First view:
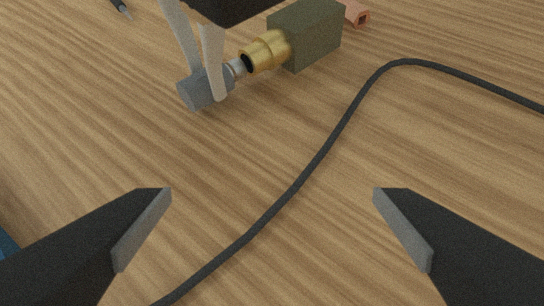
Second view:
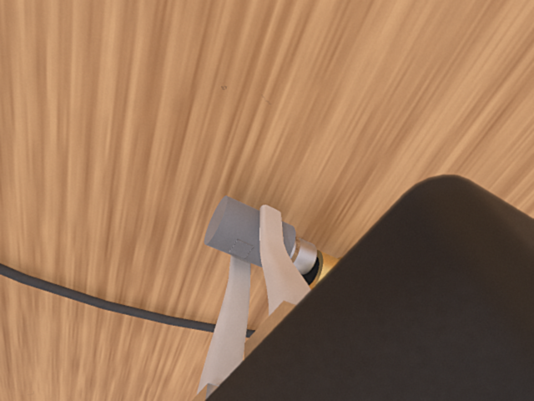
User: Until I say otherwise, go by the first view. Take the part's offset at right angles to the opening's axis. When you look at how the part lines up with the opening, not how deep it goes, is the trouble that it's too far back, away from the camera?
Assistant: Yes
